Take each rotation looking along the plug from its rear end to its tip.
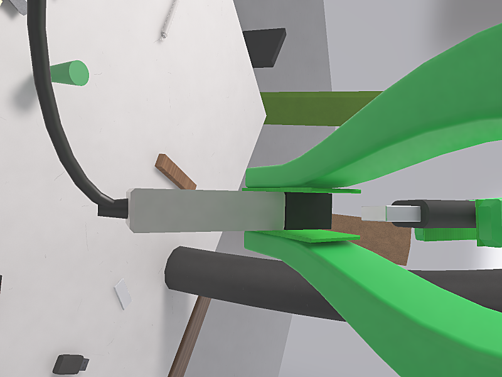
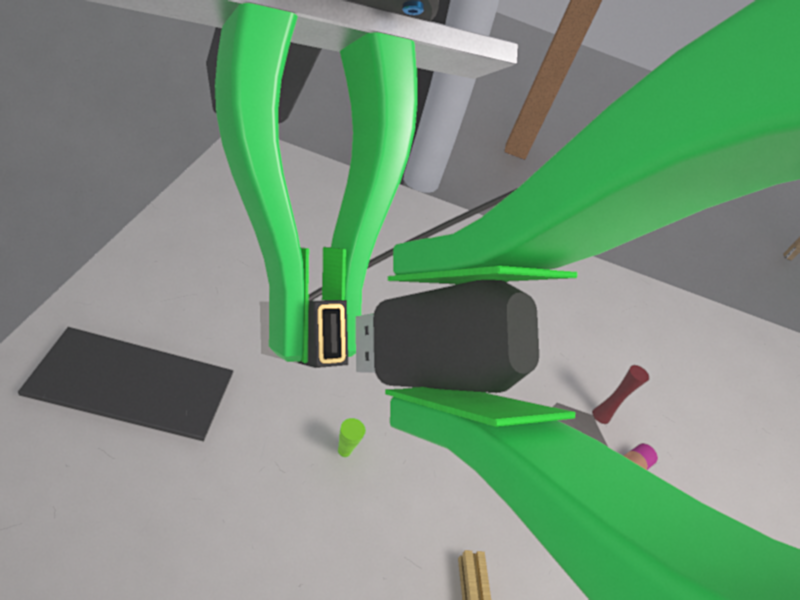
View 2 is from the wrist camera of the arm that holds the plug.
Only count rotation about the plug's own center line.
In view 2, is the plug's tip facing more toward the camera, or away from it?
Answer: away
